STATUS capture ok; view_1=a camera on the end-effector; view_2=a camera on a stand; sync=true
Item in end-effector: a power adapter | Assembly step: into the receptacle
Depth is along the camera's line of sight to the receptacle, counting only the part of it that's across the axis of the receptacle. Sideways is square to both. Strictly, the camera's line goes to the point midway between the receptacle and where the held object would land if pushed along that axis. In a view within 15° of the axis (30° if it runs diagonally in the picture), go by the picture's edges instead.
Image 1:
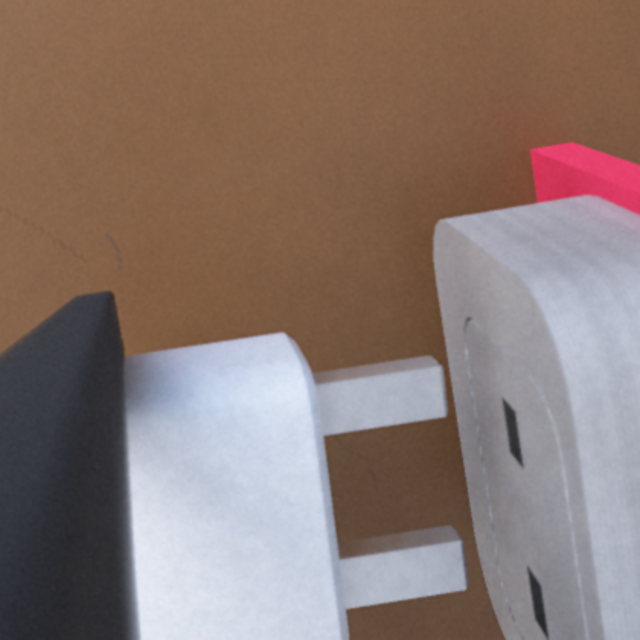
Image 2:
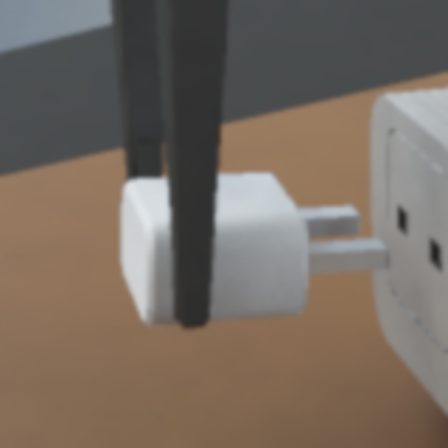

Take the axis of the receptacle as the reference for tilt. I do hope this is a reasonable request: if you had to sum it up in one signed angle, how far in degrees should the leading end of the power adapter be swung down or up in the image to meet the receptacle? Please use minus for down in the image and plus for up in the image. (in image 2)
+3°

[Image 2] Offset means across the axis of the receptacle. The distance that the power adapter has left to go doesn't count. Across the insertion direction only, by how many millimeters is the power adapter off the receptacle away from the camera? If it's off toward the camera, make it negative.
+6.9 mm

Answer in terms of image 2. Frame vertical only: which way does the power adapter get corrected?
Toward the bottom
